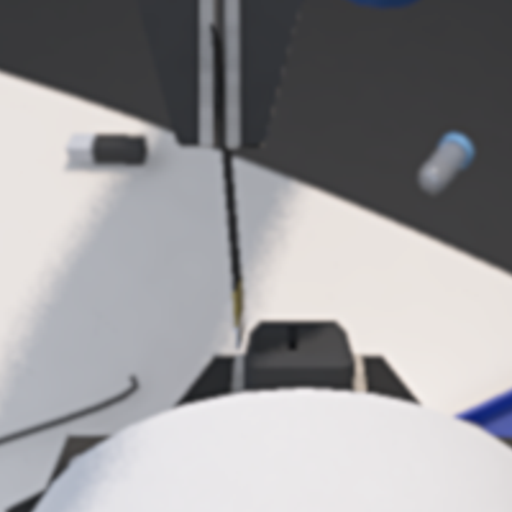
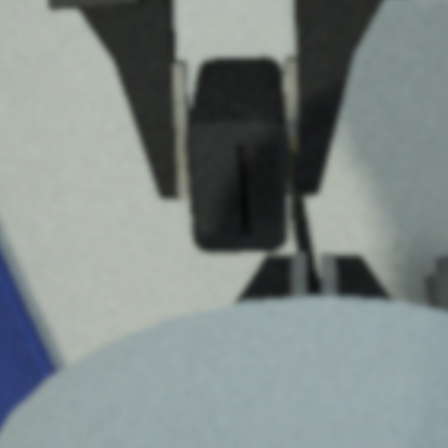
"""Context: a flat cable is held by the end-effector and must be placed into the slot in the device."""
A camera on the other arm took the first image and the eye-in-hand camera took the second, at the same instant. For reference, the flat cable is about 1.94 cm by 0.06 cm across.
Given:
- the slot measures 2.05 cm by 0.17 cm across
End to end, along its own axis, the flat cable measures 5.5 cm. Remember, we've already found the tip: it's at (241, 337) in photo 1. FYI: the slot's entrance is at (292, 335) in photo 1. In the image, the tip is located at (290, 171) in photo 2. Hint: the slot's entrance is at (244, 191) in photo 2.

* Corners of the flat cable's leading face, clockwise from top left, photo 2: (288, 126), (291, 126), (292, 213), (289, 213)
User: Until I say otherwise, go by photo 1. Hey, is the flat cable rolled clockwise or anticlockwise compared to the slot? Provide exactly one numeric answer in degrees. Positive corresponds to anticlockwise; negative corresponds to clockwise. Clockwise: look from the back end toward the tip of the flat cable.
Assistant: 0
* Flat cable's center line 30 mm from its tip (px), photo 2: (305, 257)
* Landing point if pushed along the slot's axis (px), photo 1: (241, 342)
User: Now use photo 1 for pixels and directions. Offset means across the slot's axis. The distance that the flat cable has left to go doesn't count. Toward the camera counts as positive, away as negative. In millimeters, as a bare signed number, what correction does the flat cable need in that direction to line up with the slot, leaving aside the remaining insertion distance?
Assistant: -4.5
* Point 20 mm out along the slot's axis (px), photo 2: (242, 244)
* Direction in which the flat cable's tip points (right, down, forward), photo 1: [0.09, 0.97, 0.23]
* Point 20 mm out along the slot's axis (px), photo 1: (291, 230)
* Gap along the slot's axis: 1.0 mm
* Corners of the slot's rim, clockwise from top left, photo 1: (287, 323), (296, 323), (296, 350), (287, 350)
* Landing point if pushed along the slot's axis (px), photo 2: (290, 168)
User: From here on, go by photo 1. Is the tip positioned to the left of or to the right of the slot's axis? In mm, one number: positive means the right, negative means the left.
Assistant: -9.4
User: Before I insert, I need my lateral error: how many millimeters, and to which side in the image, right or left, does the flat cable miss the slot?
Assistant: 9.4 mm, left
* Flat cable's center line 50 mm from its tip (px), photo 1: (219, 61)
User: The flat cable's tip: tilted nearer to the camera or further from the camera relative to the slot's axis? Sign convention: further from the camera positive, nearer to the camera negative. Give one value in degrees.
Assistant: -2
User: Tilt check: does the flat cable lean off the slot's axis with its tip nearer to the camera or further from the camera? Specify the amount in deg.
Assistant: Nearer, 2 deg
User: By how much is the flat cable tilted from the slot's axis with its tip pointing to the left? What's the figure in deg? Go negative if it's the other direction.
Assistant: -3
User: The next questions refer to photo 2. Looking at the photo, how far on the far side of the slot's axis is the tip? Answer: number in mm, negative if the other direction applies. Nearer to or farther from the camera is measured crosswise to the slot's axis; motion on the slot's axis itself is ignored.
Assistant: -5.0
